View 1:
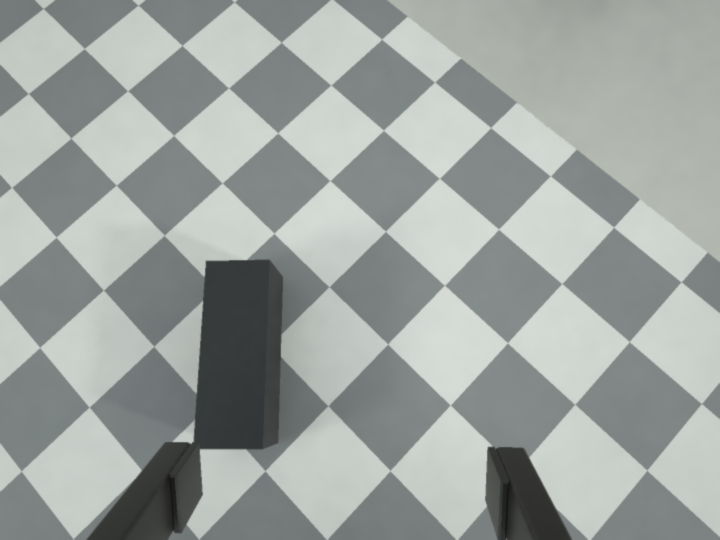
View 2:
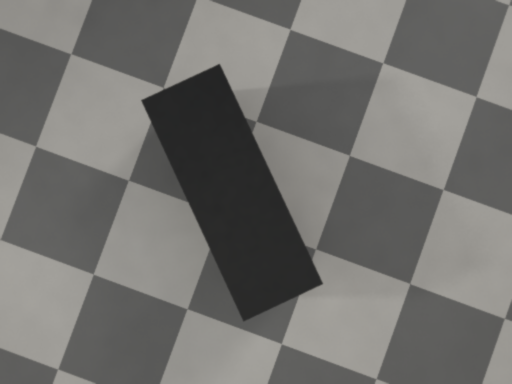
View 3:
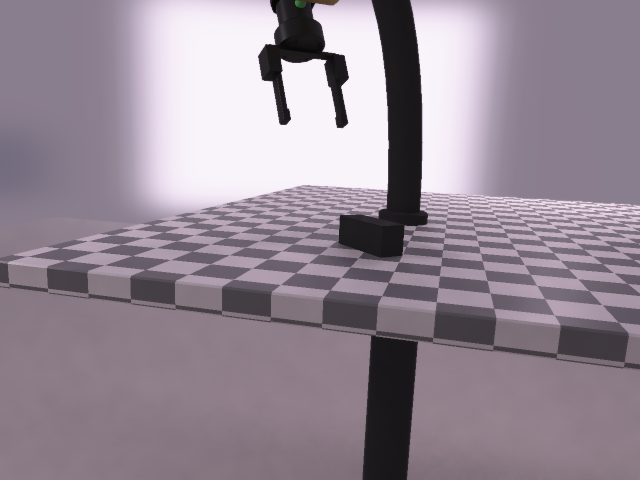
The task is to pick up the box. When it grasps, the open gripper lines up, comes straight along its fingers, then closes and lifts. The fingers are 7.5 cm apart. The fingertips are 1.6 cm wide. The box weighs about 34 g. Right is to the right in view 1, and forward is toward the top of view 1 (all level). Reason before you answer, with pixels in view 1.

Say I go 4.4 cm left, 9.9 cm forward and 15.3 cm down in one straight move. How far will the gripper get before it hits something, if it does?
Path of the gripper's tip: (342, 470) to (288, 262)
Height above the table: 16.1 cm to 0.8 cm
After 14.6 cm, a finger hits the box at (221, 299).
Answer: About 14.6 cm
